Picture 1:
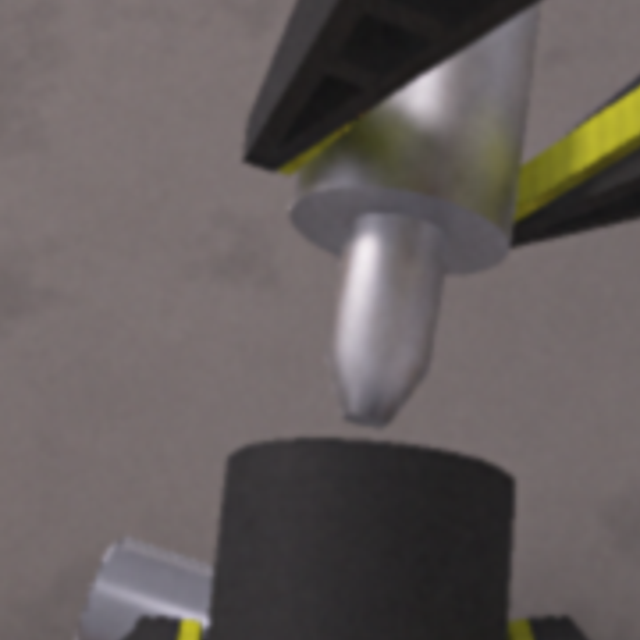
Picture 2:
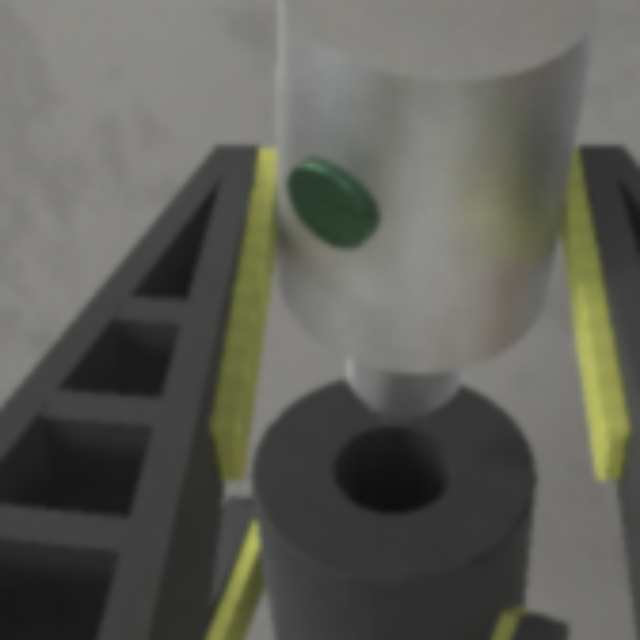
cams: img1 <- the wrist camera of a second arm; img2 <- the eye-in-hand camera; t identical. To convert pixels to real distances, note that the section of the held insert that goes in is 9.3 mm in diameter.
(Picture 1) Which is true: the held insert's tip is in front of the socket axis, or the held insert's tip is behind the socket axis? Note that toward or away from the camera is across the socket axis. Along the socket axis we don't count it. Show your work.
Picture 1: tip at x=365, y=421, socket at x=371, y=472
Picture 2: tip at x=400, y=407, socket at x=393, y=469
Let g be the gap along the axis, d the offset away from picture 1's camera, and s the offset to the right in picture 1
s ≈ -0.8 mm
In picture 1 it looks 4.3 mm out along the axis: 0.98 g - 0.21 d = 4.3
In picture 2 it looks 5.3 mm out along the axis: 0.61 g + 0.67 d - 0.41 s = 5.3
Solving: g = 5.0 mm, d = 2.9 mm
Answer: behind

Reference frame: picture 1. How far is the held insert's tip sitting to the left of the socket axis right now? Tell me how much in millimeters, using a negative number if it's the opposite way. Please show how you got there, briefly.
Tip at x=365, y=421, socket at x=371, y=472
Gap along the axis ≈ 5.0 mm
Pushed straight in, it lands at x=360, y=478
Its miss has a component of 10.2 px to the left
Scale that way ≈ 12.08 px/mm
Offset = 10.2 / 12.08 = 0.8 mm
Answer: 0.8

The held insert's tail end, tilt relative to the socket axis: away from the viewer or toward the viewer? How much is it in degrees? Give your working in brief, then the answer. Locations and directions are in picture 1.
Tip at x=365, y=421
30 mm back along its center line: x=420, y=111
If it were straight, that would be at x=392, y=111
The difference has a component of 3.6 px toward the viewer
At about 5.1 px/mm, that's 3.6 / 5.1 = 0.7 mm
Its tail end leans asin(0.7 / 30) = 1° that way, so its tip points away from the viewer
Answer: 1° toward
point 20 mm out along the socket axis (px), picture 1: x=390, y=247
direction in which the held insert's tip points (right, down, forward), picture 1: [-0.18, 0.90, -0.40]
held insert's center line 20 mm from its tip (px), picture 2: x=415, y=246
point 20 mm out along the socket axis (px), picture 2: x=388, y=307
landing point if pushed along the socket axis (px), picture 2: x=401, y=443
